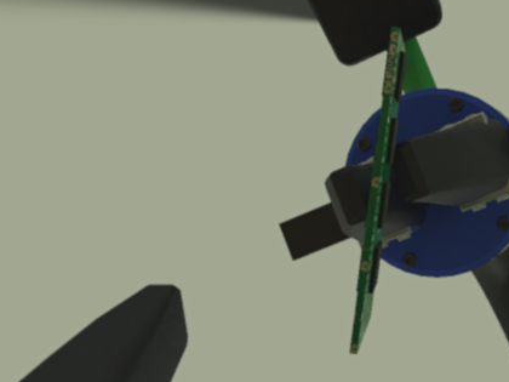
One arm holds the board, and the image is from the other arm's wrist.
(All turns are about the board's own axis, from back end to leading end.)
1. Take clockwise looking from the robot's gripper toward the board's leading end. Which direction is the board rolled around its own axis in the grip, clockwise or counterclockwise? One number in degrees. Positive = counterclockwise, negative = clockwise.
30.3

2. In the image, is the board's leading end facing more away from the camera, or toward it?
Toward

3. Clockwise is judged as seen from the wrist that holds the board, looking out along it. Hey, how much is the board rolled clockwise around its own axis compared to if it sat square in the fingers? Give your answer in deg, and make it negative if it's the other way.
-30.3

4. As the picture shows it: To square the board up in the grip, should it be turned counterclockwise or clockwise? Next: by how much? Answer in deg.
Counterclockwise, 30.3°
